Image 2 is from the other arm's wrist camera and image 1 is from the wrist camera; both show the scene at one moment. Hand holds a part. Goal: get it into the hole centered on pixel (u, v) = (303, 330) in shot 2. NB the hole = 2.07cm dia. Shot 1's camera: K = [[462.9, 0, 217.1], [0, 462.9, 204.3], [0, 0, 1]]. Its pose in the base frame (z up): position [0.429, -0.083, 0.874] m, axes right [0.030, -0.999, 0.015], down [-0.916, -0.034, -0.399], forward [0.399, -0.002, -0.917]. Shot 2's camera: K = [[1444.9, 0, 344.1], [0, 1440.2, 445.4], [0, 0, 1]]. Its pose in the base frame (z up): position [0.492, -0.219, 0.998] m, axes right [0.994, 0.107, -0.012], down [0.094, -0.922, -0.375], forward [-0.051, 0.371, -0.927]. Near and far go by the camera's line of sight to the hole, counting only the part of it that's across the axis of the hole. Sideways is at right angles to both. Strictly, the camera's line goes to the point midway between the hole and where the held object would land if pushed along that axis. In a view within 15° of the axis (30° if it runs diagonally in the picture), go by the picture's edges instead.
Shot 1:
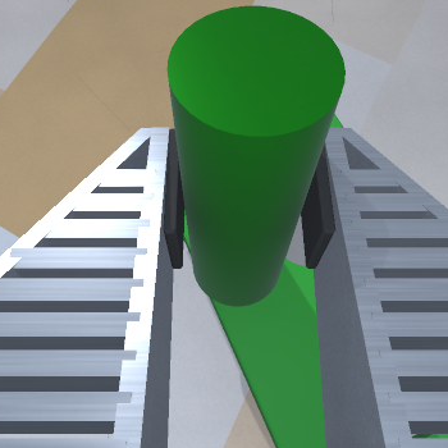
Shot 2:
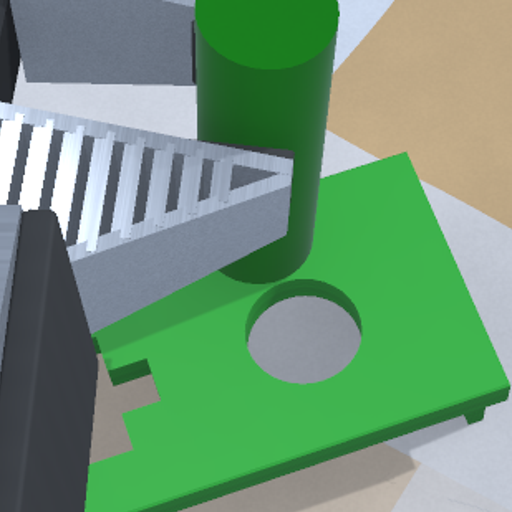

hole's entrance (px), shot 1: [309, 225]
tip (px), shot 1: [236, 263]
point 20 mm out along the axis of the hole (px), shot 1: [328, 190]
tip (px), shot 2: [256, 234]
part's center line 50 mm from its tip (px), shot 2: [264, 61]
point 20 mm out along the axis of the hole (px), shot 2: [298, 275]
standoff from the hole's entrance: 2 mm
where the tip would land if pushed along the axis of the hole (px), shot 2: [257, 238]
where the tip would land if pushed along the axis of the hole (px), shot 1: [236, 265]
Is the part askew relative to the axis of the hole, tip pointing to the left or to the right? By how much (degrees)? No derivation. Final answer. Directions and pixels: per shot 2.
left, 5 degrees
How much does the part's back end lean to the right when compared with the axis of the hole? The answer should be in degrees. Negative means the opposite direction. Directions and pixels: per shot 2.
5
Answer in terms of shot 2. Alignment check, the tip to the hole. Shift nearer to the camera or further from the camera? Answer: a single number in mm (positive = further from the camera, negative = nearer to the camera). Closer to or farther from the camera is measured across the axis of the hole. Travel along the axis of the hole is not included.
-20
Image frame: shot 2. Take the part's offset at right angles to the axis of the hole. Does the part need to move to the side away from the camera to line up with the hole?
No
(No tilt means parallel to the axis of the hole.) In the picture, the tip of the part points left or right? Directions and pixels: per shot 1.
right
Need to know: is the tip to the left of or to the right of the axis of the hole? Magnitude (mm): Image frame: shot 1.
left, 13 mm
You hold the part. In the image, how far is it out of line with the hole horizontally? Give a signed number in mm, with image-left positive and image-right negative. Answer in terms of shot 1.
+13 mm
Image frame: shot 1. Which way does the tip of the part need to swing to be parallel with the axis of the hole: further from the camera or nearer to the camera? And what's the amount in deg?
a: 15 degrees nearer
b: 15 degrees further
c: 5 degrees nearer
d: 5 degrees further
d
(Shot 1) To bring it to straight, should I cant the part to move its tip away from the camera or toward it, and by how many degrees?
Tip away from the camera, 5°
